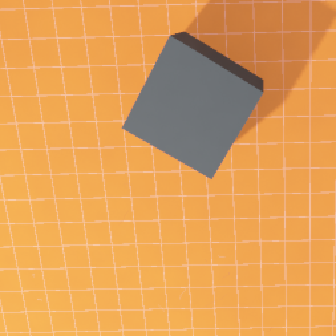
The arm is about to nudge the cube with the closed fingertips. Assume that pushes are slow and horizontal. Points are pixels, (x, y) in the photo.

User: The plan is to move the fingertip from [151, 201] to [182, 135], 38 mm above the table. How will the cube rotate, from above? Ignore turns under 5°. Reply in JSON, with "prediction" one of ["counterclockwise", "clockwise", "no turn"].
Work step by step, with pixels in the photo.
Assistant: In the photo, it goes mostly up.
The center of mass is at [197, 102].
The push's line passes through the center of mass.
Pushing up, through the center of mass, slides it with almost no turn.
Answer: {"prediction": "no turn"}
